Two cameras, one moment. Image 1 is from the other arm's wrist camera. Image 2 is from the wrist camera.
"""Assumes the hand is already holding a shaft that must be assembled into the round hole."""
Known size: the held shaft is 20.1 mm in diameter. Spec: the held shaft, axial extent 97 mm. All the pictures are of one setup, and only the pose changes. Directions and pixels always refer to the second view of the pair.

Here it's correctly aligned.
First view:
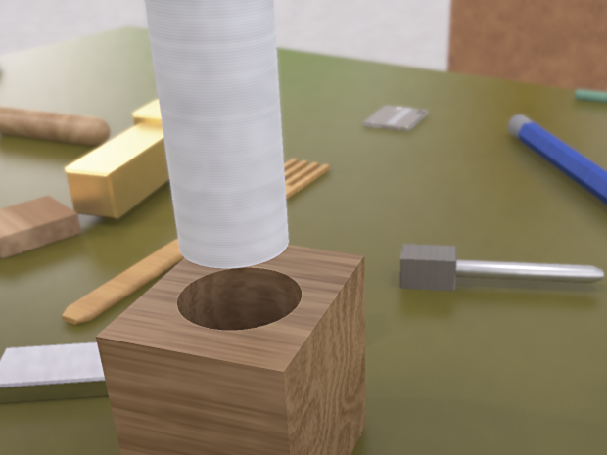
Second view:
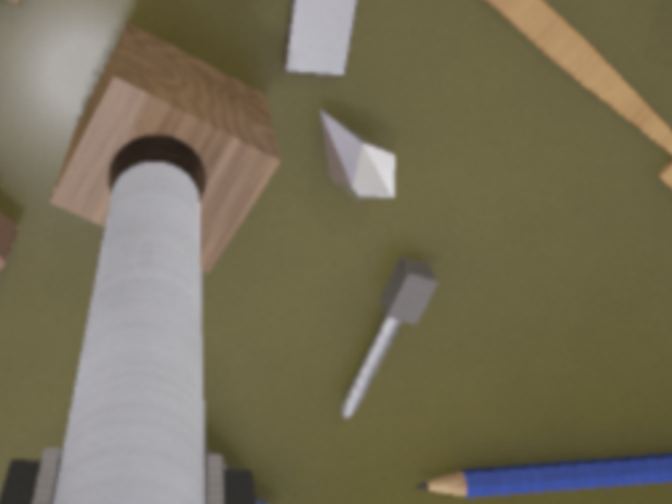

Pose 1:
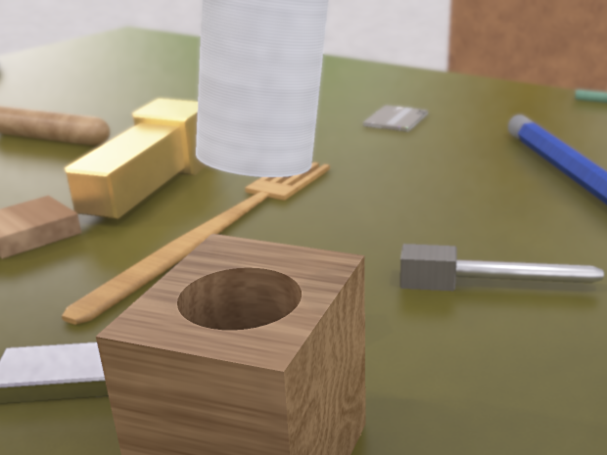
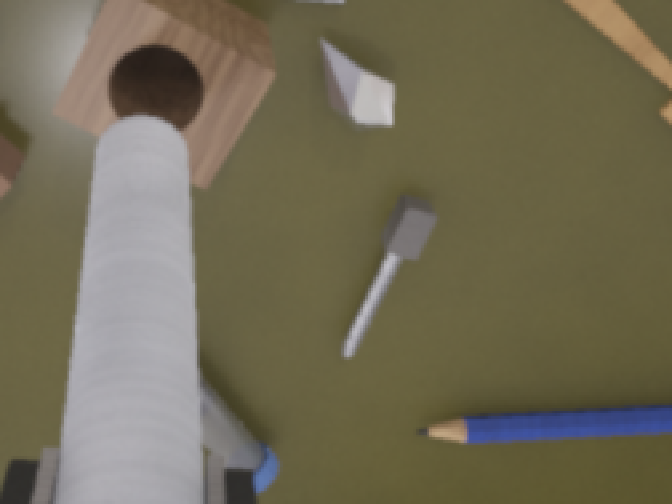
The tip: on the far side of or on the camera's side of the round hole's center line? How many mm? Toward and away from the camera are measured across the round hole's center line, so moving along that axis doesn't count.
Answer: 5.0 mm to the far side
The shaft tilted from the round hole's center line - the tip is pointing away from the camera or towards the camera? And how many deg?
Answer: 8° towards
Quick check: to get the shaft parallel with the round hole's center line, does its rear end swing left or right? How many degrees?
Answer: 5° left
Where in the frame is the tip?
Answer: (142,156)

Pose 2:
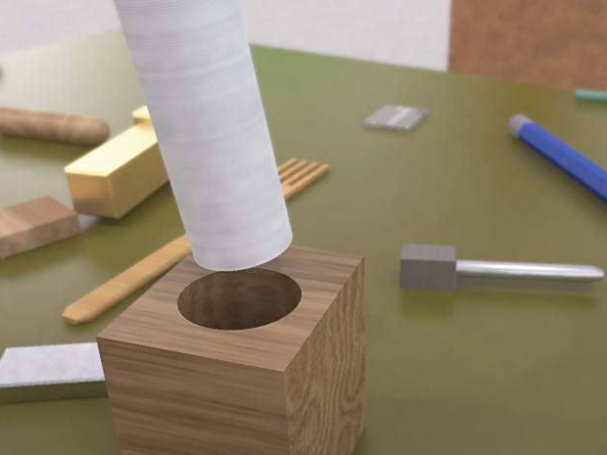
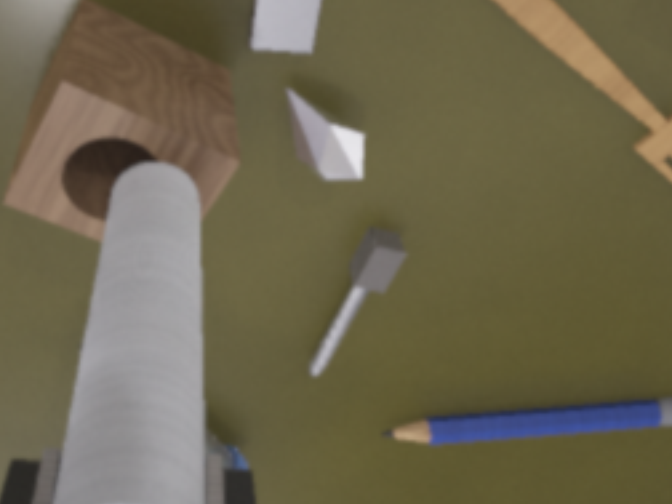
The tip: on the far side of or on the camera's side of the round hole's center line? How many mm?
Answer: 0.6 mm to the far side
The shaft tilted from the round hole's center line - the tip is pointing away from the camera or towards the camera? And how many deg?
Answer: 8° away
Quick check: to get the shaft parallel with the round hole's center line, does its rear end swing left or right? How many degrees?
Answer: 2° right
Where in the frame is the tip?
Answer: (155,202)

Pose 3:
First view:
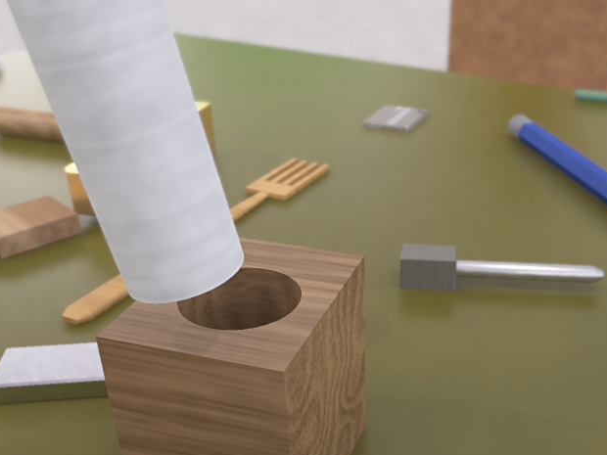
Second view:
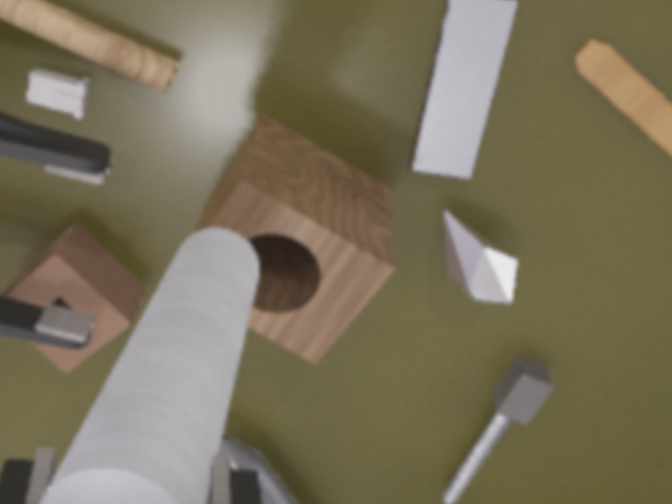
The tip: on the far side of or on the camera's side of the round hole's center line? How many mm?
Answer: 6.0 mm to the camera's side
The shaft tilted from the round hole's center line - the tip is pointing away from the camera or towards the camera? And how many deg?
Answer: 11° away
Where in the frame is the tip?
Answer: (216,268)

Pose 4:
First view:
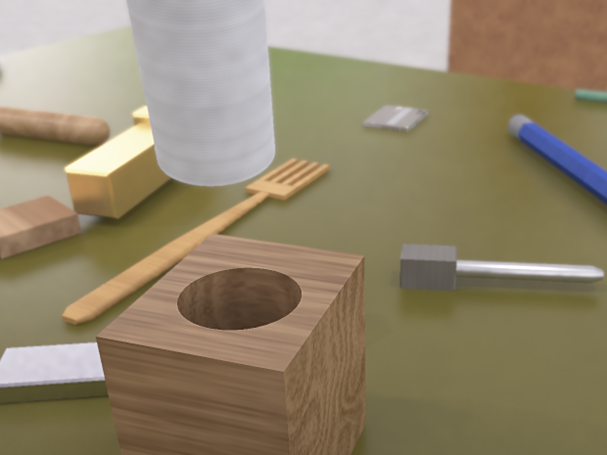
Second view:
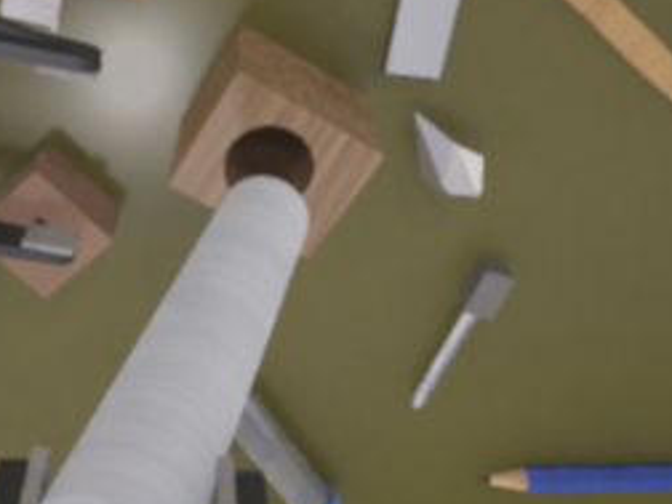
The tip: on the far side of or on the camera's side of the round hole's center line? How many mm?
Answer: 1.7 mm to the camera's side
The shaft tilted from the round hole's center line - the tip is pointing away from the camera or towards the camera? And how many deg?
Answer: 2° away
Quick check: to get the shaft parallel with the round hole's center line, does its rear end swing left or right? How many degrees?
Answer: 13° right
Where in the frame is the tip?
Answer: (264,217)

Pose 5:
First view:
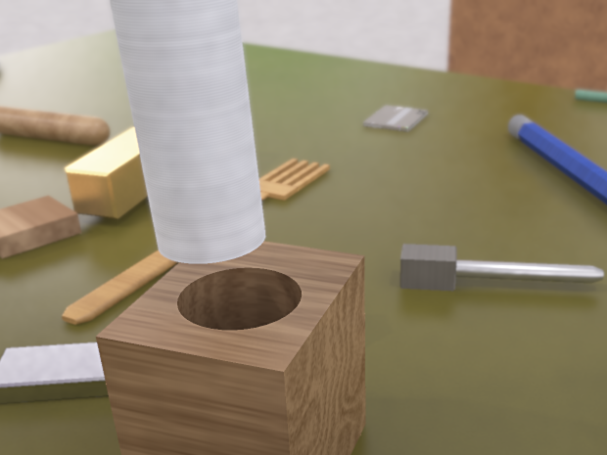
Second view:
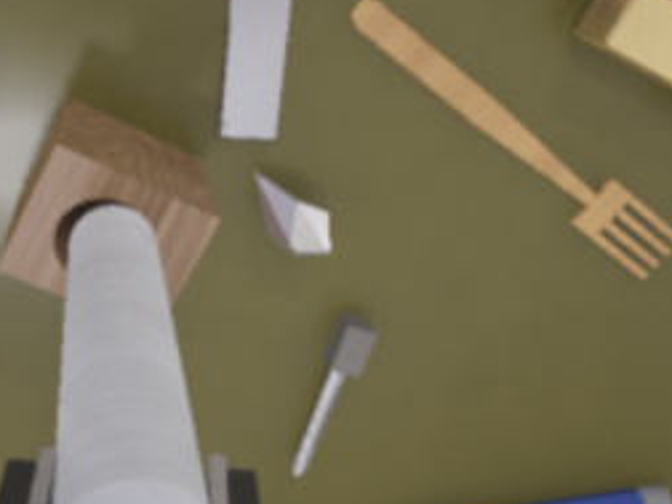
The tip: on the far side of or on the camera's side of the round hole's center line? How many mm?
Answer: 4.3 mm to the camera's side
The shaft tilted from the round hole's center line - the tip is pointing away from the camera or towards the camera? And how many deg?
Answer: 2° away
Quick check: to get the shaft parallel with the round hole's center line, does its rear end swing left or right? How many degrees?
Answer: 1° left
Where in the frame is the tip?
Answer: (113,246)
